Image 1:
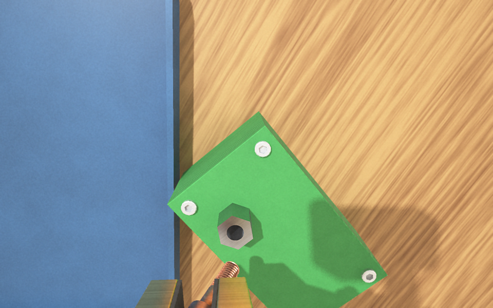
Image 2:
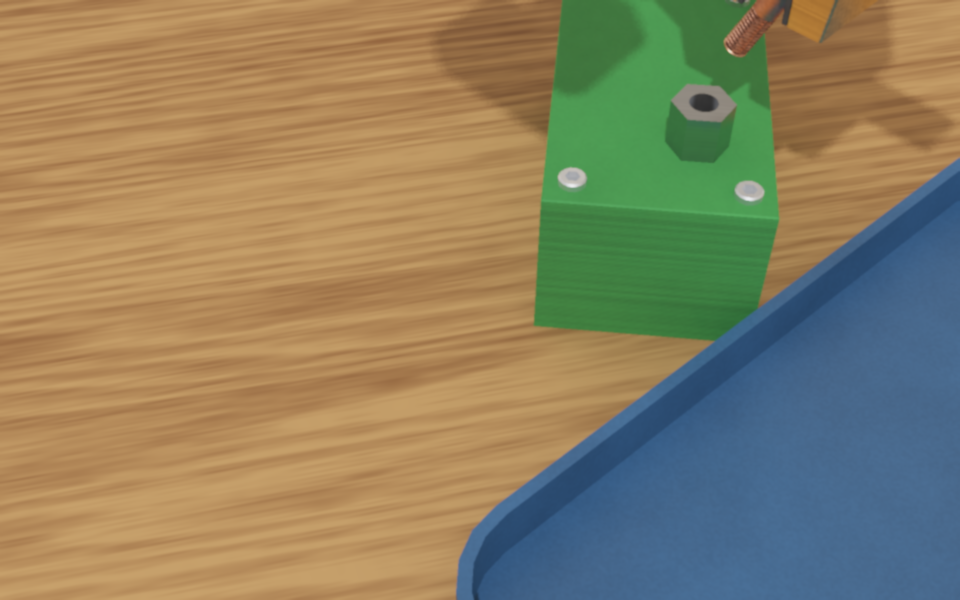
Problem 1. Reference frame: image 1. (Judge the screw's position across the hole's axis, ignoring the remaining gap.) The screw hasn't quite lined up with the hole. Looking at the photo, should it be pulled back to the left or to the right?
It should be pulled back to the right.

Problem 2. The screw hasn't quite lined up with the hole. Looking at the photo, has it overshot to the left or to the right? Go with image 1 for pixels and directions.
It has overshot to the left.

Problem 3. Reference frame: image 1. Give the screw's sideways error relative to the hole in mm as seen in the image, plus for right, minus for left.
-1 mm

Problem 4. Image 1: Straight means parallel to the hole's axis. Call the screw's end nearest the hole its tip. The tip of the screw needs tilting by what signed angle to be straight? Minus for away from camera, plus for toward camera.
-8°

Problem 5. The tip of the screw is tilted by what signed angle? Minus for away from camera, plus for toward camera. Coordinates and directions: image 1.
+8°

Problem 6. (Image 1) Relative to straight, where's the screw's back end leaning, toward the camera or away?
It's leaning away from the camera.

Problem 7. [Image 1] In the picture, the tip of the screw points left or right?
right

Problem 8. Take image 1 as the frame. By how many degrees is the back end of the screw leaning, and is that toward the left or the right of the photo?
24°, toward the left.

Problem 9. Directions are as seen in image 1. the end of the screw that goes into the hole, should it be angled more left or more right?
left

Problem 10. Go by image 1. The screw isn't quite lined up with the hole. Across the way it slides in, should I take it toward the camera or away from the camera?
toward
